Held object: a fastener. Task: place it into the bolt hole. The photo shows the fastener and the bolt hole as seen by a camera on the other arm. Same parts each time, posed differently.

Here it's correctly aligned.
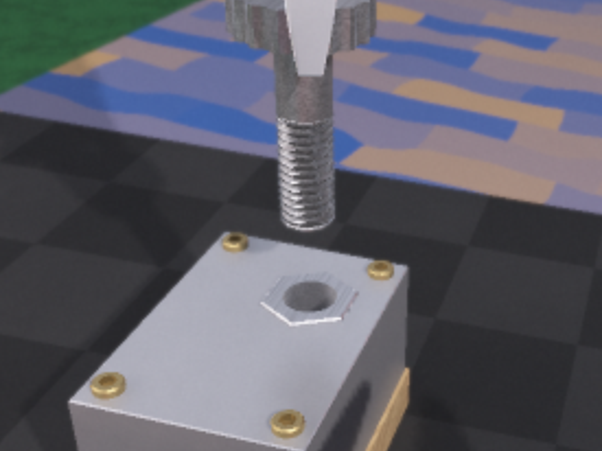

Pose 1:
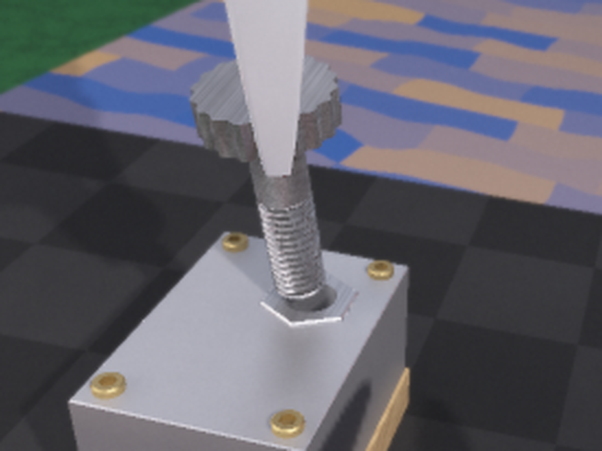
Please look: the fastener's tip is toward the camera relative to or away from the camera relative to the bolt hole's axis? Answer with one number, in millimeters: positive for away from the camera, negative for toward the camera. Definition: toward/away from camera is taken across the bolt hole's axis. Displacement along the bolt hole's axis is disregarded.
0.7
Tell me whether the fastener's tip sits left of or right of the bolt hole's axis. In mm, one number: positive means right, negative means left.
-2.1
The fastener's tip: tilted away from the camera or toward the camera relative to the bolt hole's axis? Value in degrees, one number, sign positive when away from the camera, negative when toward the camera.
6.4
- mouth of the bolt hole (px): x=310, y=296
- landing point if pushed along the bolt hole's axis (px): x=300, y=294
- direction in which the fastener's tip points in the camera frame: [-0.01, 0.77, 0.64]
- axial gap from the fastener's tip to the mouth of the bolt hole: 3.3 mm

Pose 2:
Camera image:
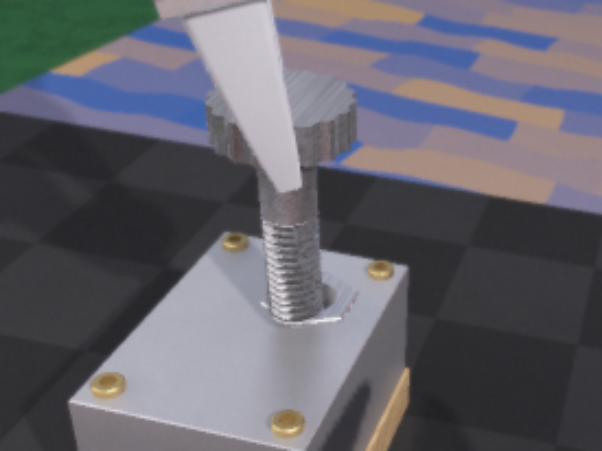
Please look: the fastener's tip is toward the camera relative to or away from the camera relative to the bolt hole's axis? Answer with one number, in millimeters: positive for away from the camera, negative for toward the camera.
-8.5
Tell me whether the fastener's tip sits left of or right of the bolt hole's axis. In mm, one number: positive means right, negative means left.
-3.2
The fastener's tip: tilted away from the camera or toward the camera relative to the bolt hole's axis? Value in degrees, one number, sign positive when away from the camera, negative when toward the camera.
0.3
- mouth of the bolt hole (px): x=310, y=296
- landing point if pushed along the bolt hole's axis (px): x=296, y=318
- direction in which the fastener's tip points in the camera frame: [-0.07, 0.84, 0.54]
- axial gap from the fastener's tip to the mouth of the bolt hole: 2.1 mm

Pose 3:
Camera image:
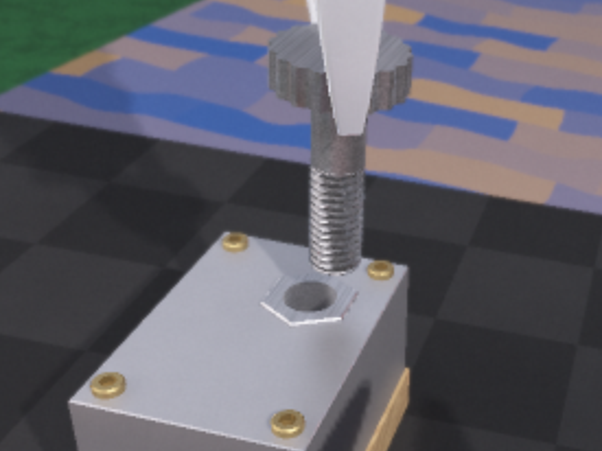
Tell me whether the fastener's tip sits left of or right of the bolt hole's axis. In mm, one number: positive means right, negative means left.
5.8
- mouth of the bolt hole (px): x=310, y=296
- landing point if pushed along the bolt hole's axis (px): x=335, y=295
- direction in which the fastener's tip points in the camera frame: [-0.13, 0.84, 0.53]
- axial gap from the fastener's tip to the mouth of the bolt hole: 9.3 mm

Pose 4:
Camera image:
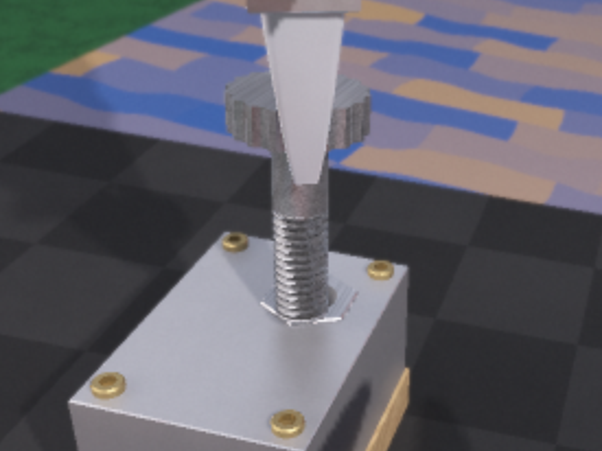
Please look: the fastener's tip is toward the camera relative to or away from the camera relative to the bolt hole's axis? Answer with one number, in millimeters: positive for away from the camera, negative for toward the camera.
-7.9
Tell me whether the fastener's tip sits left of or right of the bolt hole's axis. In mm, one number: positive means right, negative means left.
-2.0
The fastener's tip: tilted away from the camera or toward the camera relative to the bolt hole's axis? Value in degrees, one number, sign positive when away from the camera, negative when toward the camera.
-5.6
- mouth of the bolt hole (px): x=310, y=296
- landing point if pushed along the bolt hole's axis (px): x=301, y=316
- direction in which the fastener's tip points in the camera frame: [-0.09, 0.89, 0.45]
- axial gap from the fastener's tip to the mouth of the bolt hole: 1.5 mm
